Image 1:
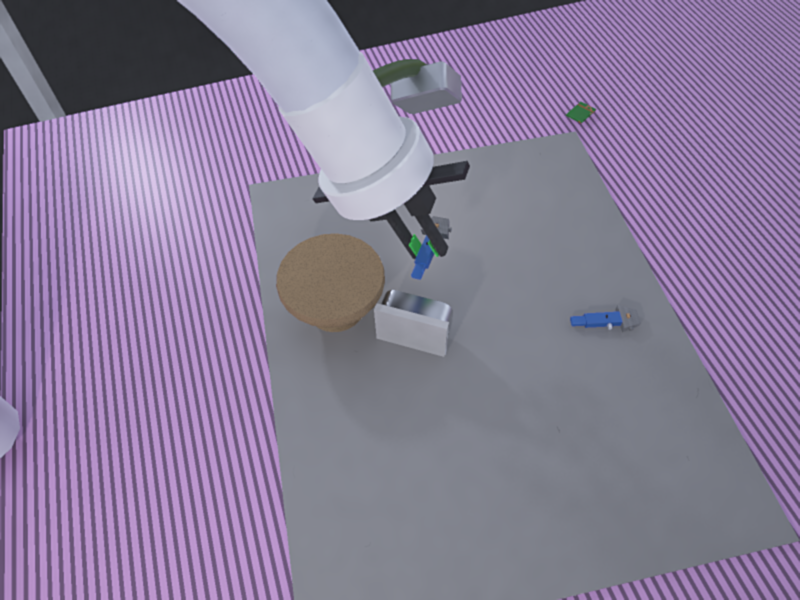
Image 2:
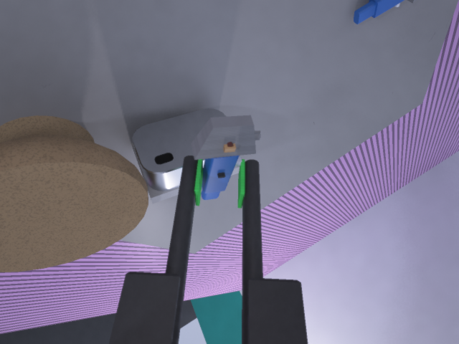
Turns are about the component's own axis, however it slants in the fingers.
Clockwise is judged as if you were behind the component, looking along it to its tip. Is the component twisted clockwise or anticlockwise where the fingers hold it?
Anticlockwise

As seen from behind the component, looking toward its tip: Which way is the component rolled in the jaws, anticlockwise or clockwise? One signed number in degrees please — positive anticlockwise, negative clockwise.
16
